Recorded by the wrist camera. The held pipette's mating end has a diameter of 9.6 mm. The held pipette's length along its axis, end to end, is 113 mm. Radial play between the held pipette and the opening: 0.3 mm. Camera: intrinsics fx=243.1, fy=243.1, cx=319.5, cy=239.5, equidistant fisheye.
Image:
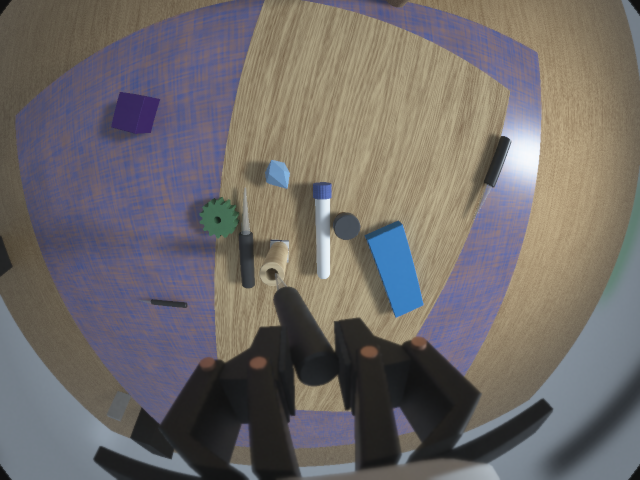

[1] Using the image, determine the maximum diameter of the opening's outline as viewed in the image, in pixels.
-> 13

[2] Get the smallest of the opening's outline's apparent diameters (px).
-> 12

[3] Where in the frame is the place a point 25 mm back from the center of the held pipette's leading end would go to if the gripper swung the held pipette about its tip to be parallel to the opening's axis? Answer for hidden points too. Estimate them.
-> [273, 286]

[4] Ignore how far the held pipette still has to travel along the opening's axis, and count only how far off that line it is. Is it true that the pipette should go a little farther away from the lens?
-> Yes

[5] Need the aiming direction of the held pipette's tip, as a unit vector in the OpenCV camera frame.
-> [-0.29, -0.16, 0.94]

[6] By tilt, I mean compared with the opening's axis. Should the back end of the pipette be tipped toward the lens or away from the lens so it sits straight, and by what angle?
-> Away from the lens, 5.1°

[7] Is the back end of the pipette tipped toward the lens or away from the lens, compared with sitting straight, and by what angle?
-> Toward the lens, 5.1°

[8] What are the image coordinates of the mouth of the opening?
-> [271, 274]

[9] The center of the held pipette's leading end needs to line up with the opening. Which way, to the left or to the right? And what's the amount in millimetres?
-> 3 mm left

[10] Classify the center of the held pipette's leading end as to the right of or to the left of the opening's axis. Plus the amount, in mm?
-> 3 mm right

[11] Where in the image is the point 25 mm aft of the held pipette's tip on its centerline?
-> [280, 285]

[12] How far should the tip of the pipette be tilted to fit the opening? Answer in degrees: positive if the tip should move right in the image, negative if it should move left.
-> +10.8°

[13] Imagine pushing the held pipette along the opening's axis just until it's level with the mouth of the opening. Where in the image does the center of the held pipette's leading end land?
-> [276, 273]

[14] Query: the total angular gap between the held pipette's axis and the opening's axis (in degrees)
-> 11.9
